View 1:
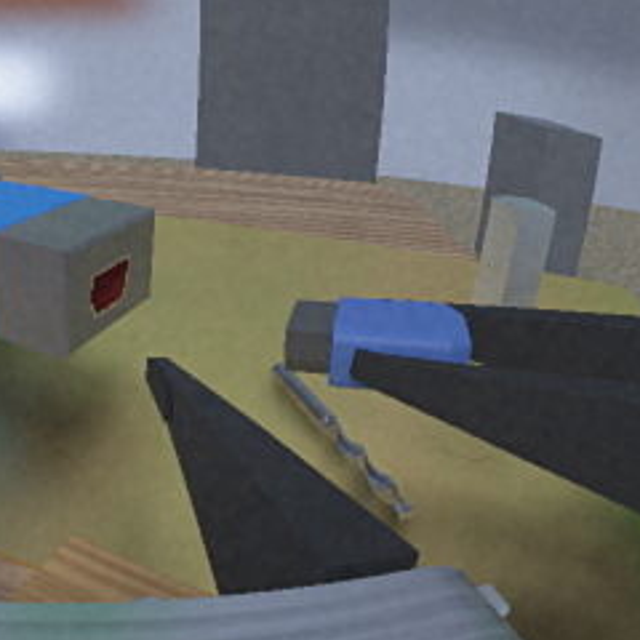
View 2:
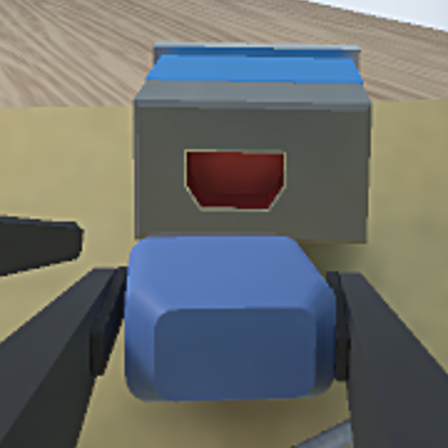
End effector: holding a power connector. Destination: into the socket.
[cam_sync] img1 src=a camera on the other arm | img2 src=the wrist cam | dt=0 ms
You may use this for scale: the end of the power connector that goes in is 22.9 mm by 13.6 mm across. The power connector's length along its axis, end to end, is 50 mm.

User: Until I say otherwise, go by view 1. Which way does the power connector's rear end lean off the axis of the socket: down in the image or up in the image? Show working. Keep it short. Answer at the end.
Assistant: Tip at x=290, y=336
50 mm back along its center line: x=462, y=348
If it were straight, that would be at x=458, y=379
The difference has a component of 31.5 px up in the image
At about 3.77 px/mm, that's 31.5 / 3.77 = 8.4 mm
Its rear end leans asin(8.4 / 50) = 10° that way, so its tip points down in the image
Answer: Up

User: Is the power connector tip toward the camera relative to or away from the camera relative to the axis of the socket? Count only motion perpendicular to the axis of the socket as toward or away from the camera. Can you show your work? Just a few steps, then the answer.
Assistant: View 1: tip at x=290, y=336, socket at x=109, y=287
View 2: tip at x=211, y=268, socket at x=234, y=180
Let g be the gap along the axis, d the offset away from view 1's camera, and s the offset downward in view 1
s ≈ 0.9 mm
In view 1 it looks 53.3 mm out along the axis: 0.89 g + 0.45 d = 53.3
In view 2 it looks -2.2 mm across the axis (right is positive): 0.95 d - 0.33 s = -2.2
Solving: g = 60.9 mm, d = -2.0 mm
Answer: Toward

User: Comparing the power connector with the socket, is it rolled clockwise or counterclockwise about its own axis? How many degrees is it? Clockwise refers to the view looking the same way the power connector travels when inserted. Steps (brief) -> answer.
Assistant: Across its tip, its midline runs from x=289, y=358 to x=290, y=314
Matched to the socket, that would run from x=289, y=358 to x=290, y=314
So it's rolled about 0°
Answer: 0°

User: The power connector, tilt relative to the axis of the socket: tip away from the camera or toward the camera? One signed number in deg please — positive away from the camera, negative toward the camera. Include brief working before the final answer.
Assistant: If it were straight, the power connector would be seen about 80° from end-on
It's seen about 83° from end-on
Its rear end leans 83 - 80 = 3° away from the camera, so its tip points toward the camera
Answer: -3

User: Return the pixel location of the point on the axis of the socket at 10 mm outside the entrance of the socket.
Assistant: x=137, y=294

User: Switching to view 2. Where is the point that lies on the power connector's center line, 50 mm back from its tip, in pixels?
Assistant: x=235, y=353

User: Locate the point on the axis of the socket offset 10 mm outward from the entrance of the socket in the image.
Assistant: x=233, y=191

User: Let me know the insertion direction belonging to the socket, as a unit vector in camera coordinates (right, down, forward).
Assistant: [0.01, -0.21, 0.98]

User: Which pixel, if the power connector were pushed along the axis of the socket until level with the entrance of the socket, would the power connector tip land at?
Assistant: x=225, y=179

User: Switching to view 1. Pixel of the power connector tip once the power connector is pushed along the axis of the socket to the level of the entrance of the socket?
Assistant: x=106, y=289

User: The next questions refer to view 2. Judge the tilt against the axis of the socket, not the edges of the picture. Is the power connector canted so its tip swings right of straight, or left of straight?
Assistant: Left

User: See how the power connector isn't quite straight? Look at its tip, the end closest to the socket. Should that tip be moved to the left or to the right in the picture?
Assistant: Right
